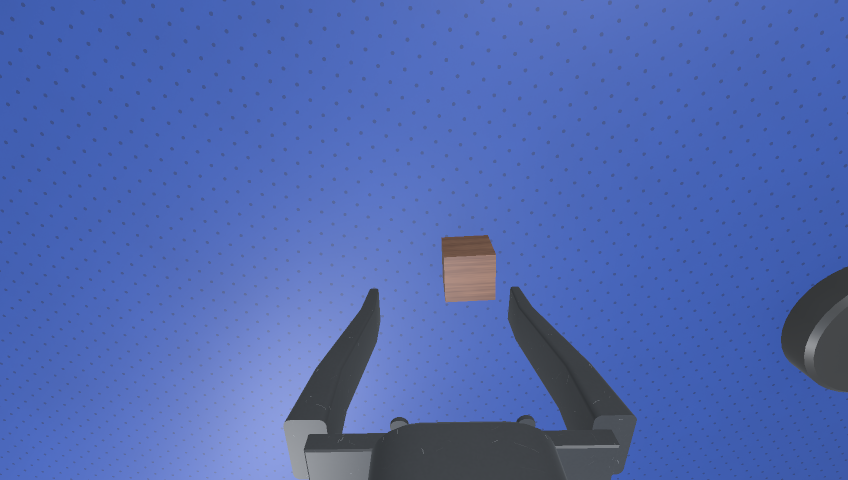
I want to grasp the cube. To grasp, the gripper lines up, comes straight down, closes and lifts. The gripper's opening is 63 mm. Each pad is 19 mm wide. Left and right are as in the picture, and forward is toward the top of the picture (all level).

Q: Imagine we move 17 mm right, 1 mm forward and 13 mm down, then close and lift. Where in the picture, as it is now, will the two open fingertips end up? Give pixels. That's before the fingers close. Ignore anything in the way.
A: (414, 290) and (536, 288)

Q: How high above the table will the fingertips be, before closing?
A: 38 mm

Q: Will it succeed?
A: No
